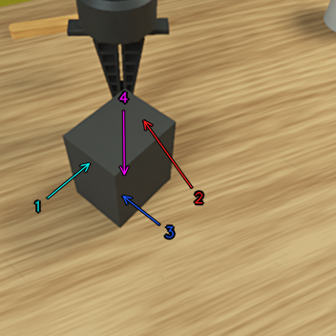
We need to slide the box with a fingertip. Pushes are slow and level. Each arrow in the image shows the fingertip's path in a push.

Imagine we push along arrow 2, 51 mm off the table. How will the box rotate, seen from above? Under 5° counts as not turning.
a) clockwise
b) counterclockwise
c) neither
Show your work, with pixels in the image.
The push goes from [191, 187] to [144, 121].
In the image, it goes mostly up.
The center of mass is at [122, 159]. Projected to the push's height, it's at [122, 154].
The push's line passes right of the center of mass.
Pushing up, right of the center of mass, turns it counterclockwise.
Answer: b
